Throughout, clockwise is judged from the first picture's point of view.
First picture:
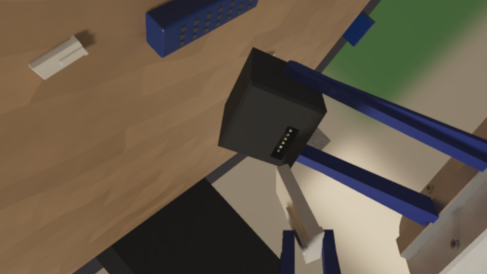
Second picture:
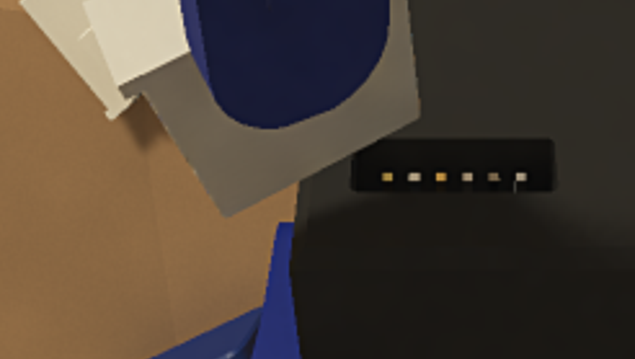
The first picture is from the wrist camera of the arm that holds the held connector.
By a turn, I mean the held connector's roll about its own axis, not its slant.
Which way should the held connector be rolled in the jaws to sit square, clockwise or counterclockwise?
Counterclockwise
